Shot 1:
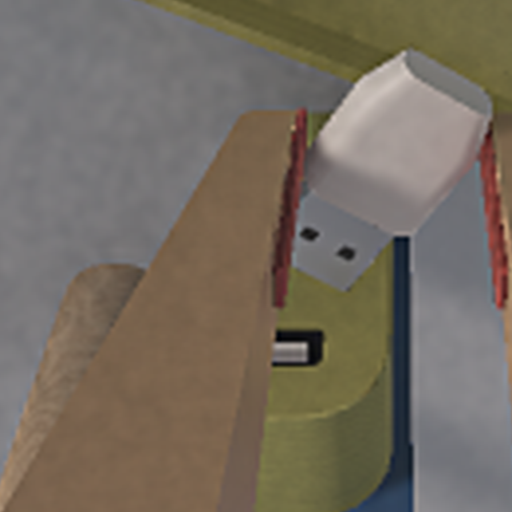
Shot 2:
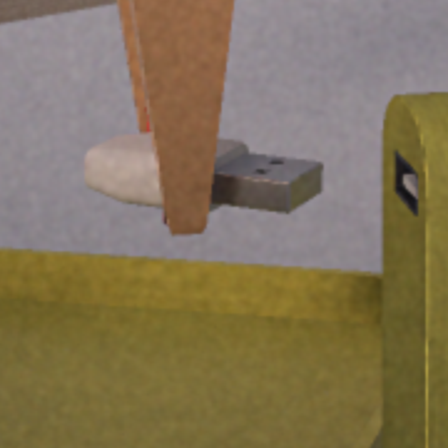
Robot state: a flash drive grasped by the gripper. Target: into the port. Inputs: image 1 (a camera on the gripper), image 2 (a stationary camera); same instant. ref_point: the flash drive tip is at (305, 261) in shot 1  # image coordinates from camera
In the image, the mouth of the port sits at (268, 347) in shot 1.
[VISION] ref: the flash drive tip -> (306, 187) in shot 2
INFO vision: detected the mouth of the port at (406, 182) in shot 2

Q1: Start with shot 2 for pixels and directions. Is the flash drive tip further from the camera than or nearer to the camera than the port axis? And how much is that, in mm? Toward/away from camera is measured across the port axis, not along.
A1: Further, 5.3 mm
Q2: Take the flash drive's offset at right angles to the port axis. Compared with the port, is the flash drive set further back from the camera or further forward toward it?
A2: Further back
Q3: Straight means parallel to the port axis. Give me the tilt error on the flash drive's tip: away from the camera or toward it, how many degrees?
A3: Toward the camera, 32.6°
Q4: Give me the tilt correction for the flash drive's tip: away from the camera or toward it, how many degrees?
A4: Away from the camera, 32.6°
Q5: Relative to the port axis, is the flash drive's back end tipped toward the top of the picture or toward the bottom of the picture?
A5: Up
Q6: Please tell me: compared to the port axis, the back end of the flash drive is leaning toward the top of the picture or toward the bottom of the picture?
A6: Up
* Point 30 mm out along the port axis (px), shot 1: (251, 152)
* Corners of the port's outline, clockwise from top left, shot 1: (222, 333), (319, 332), (316, 361), (216, 363)
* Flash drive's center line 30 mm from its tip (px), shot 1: (442, 90)
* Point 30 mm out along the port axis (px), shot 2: (187, 196)
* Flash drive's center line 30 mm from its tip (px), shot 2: (112, 162)
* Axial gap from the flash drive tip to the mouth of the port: 12.8 mm
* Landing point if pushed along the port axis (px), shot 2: (397, 181)
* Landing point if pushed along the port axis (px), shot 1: (310, 339)
